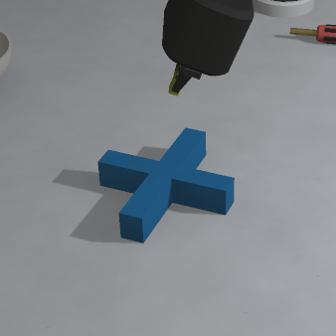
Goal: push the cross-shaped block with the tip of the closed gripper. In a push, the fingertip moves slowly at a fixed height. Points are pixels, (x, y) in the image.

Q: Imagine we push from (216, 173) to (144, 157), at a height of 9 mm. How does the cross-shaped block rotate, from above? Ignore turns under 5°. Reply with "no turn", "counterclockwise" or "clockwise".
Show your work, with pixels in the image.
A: In the image, it goes mostly left.
The center of mass is at (165, 181). Projected to the push's height, it's at (165, 186).
The push's line passes above the center of mass.
Pushing left, above the center of mass, turns it counterclockwise.
Answer: counterclockwise
